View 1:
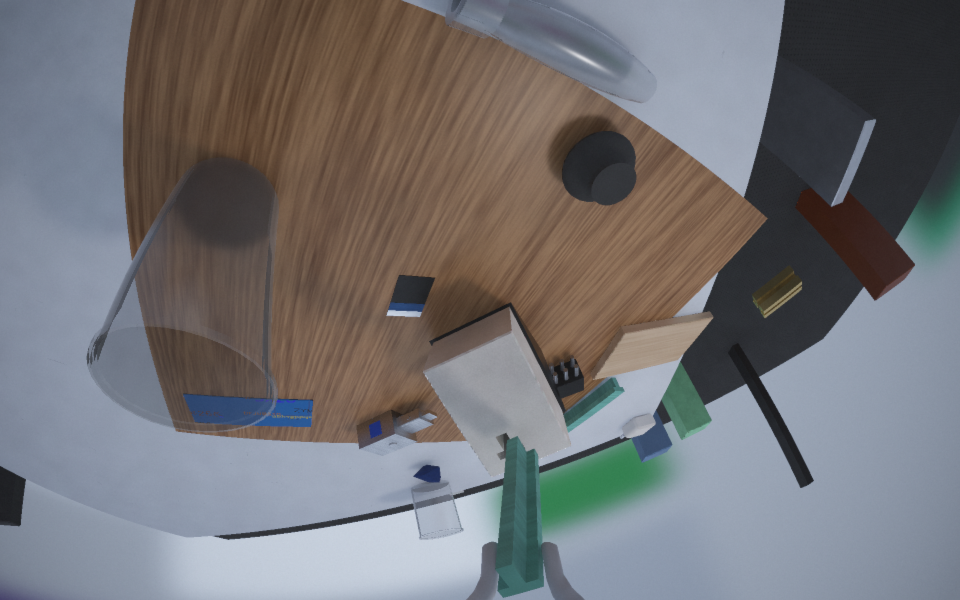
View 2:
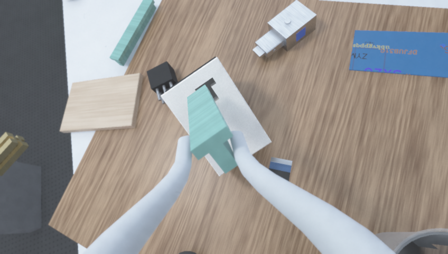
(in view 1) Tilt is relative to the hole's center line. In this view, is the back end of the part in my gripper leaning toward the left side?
Yes
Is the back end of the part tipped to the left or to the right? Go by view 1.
left
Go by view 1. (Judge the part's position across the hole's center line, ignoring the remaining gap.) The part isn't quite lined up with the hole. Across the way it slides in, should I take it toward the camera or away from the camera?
away
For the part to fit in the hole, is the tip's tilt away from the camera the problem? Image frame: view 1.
Yes
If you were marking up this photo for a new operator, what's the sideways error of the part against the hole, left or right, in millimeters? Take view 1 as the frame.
Right, 5.9 mm
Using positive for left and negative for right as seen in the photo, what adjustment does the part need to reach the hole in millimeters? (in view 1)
+5.9 mm
